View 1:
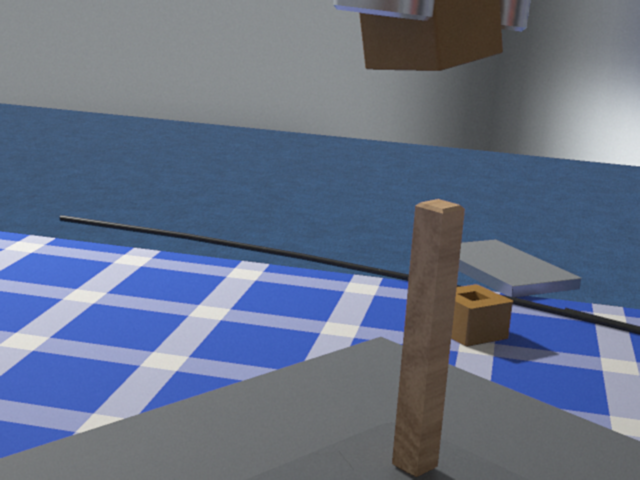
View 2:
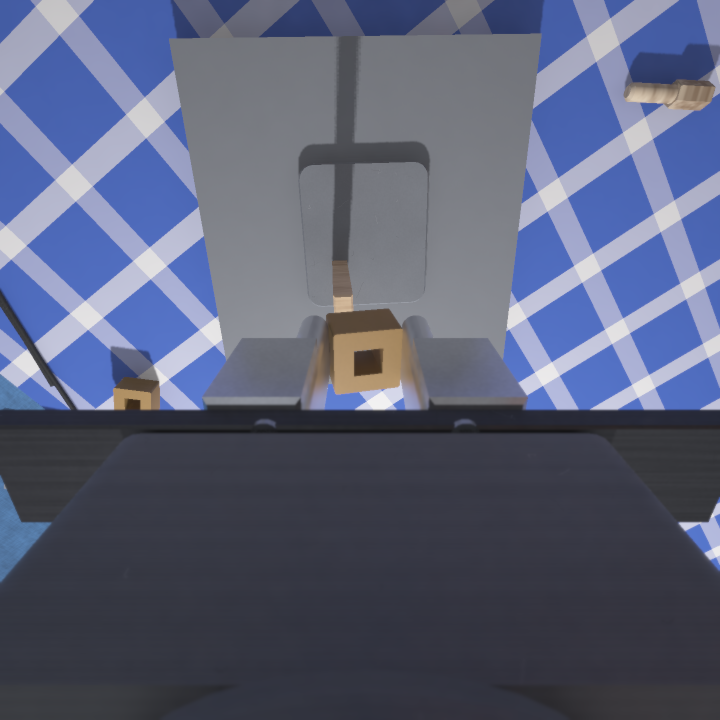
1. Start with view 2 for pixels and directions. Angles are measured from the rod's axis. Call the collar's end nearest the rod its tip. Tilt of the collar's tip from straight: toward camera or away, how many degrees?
Toward, 7°
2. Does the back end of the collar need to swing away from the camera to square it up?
No
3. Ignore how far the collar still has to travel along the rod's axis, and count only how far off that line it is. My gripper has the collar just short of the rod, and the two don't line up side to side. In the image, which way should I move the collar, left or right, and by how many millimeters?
Left, 3.4 mm
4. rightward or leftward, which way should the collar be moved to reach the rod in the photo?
leftward
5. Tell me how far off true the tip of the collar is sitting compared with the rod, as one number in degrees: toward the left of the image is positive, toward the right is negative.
8°
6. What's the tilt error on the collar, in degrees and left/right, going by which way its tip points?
8° left
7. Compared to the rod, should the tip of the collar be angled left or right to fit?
Right.
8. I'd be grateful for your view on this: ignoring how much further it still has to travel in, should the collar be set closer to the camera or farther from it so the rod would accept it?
closer
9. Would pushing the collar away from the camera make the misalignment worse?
Yes
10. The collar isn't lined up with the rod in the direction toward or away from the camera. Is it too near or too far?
Too far
